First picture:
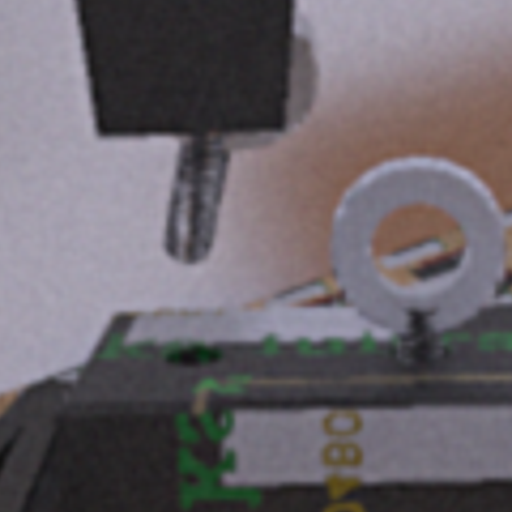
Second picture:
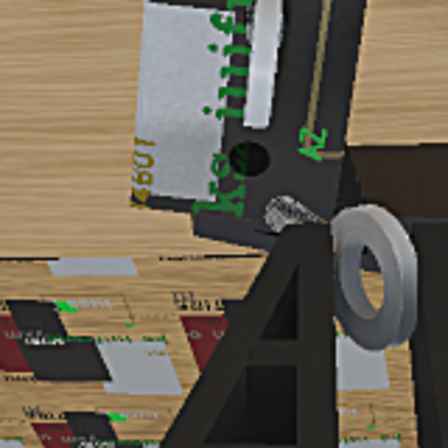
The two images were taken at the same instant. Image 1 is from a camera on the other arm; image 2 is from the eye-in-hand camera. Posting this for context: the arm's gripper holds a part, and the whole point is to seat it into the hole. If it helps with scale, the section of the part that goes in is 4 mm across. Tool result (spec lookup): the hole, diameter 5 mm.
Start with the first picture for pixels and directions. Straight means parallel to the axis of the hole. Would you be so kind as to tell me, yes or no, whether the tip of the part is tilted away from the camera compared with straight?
Yes

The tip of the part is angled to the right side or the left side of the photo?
It is angled to the left side.

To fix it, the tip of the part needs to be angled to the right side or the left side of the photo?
It needs to be angled to the right side.

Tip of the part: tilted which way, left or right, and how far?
9° to the left

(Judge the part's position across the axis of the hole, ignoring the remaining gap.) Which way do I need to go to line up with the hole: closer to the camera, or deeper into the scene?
Deeper into the scene.

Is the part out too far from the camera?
No
